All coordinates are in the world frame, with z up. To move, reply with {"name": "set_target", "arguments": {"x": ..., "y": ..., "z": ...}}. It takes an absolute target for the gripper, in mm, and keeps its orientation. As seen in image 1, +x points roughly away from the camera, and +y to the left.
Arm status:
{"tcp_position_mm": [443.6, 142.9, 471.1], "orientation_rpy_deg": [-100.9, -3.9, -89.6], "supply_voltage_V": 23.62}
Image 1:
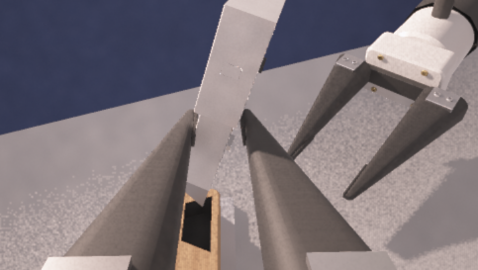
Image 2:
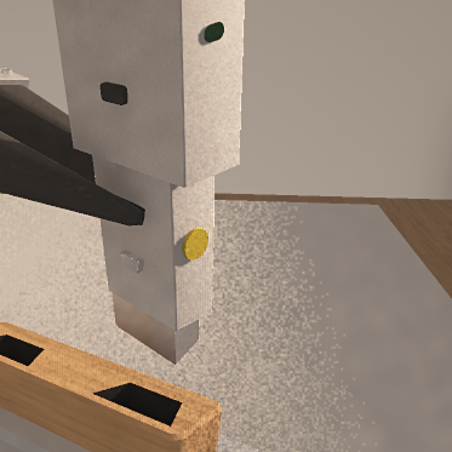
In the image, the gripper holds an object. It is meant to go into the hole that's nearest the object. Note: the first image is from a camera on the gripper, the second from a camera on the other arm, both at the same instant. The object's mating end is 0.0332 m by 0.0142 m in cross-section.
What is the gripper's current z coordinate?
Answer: 471.1 mm
